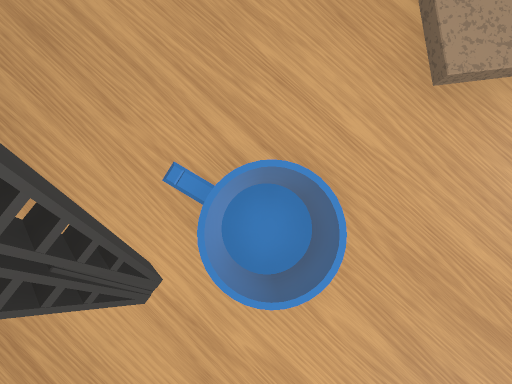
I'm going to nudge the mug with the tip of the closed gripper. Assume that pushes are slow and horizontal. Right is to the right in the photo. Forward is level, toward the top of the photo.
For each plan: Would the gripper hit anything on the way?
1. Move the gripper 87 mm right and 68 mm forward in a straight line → No.
